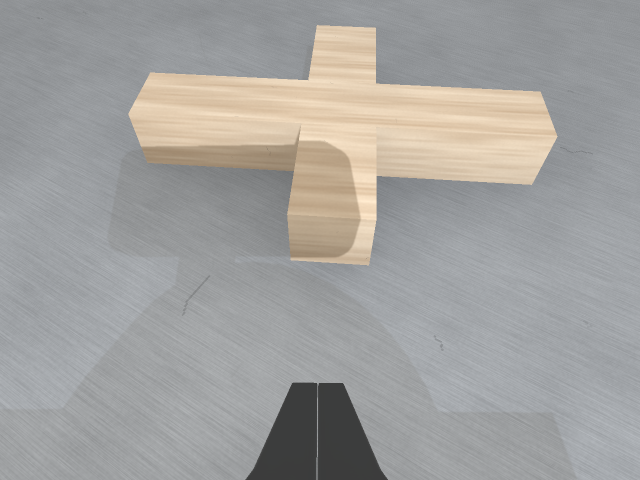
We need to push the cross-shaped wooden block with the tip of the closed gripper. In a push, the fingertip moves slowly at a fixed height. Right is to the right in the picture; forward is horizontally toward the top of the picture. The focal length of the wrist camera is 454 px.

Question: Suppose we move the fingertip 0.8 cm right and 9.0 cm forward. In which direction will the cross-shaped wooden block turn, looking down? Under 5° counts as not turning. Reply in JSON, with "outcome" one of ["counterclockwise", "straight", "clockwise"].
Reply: {"outcome": "straight"}

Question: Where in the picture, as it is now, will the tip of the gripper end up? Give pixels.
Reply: (342, 134)

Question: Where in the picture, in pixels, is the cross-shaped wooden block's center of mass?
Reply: (339, 128)

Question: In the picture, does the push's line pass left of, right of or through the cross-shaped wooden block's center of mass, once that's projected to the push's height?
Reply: Through it
